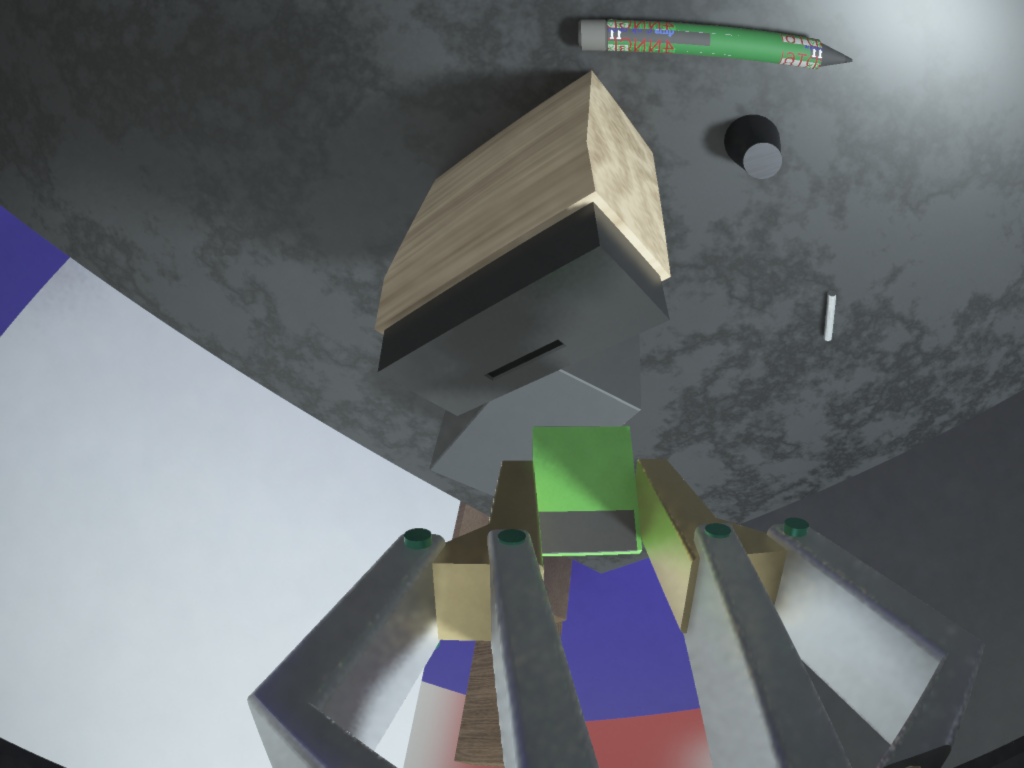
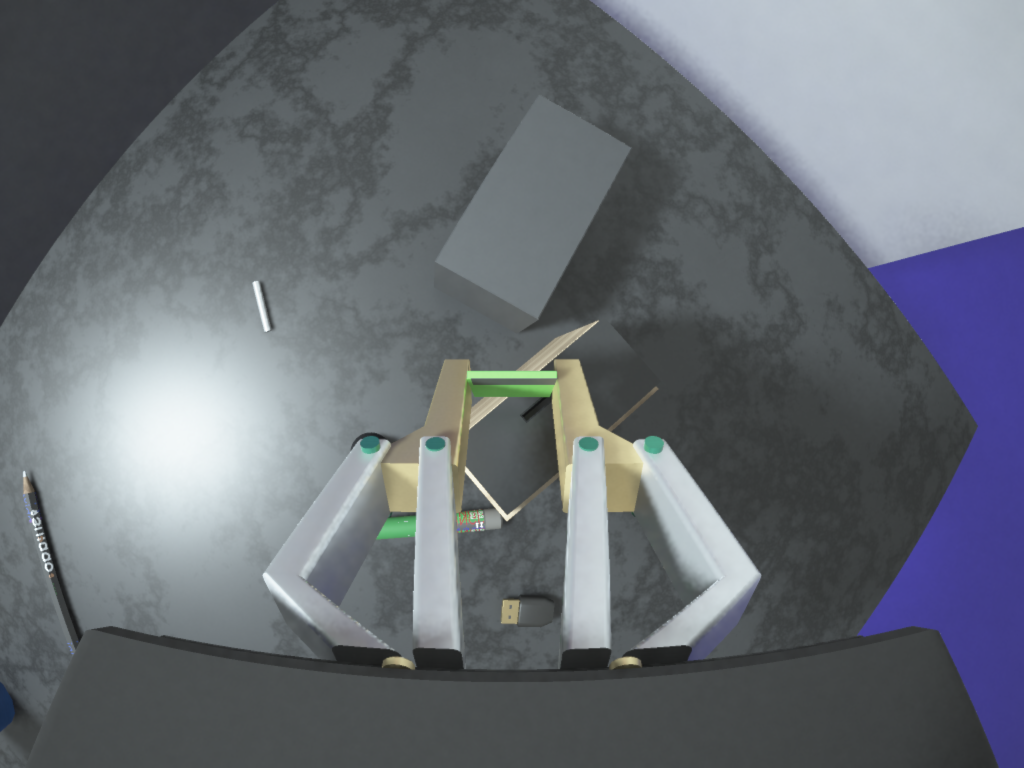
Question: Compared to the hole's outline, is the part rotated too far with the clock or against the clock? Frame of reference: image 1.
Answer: with
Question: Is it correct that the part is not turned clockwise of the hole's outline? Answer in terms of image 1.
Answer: No
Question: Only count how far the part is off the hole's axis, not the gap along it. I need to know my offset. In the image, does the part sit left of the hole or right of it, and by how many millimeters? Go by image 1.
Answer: Right of it, 13.9 mm
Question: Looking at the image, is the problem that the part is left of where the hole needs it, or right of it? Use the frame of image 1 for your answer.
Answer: It's right of it.
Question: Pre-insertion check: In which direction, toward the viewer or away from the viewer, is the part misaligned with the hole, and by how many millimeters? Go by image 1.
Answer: Toward the viewer, 1.5 mm
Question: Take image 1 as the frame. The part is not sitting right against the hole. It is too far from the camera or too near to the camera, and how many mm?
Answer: Too near to the camera, by 1.5 mm.
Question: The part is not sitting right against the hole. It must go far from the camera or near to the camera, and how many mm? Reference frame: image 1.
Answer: Far from the camera, by 1.5 mm.
